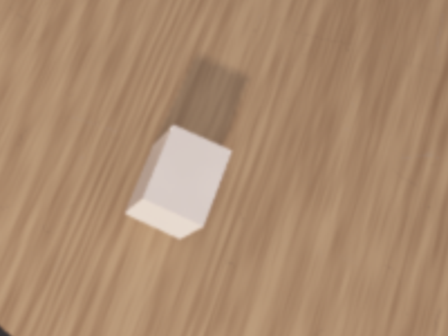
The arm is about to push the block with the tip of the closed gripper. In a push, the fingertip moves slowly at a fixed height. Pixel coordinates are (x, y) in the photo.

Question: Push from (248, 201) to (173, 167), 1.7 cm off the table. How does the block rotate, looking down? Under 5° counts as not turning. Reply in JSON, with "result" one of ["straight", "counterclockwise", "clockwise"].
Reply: {"result": "counterclockwise"}
